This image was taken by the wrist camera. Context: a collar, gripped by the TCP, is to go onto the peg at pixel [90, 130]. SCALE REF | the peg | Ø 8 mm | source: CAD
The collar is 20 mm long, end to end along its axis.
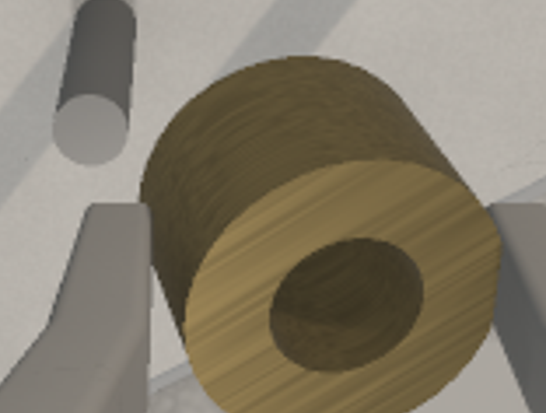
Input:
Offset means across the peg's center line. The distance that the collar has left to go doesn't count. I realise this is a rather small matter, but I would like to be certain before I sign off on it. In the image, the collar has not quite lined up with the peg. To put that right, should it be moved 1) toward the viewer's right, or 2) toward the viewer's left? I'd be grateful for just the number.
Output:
2
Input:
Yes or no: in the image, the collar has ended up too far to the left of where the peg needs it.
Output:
No
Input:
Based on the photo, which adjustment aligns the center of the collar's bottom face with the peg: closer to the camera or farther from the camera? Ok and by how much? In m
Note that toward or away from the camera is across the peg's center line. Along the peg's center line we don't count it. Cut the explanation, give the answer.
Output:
0.0013 m closer
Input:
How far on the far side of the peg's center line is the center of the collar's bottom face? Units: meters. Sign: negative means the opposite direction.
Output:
+0.0013
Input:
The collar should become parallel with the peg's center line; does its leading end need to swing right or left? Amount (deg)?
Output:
12° right
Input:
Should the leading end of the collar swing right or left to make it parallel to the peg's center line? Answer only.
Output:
Right
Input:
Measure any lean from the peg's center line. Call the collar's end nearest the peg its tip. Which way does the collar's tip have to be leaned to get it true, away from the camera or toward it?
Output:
Away
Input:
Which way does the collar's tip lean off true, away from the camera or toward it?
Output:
Toward
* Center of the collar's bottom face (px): x=282, y=190
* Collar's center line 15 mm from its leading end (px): x=328, y=273
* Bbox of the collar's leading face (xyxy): [138, 54, 422, 313]
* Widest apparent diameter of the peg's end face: 76 px
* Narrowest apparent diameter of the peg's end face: 71 px
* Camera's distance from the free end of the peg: 15.8 cm
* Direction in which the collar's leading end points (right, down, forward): [-0.21, -0.53, 0.82]
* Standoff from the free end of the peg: 0.0136 m
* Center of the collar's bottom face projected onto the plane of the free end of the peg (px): x=274, y=139
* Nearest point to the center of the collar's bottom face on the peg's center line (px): x=83, y=180
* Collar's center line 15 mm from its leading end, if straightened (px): x=293, y=257
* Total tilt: 14°
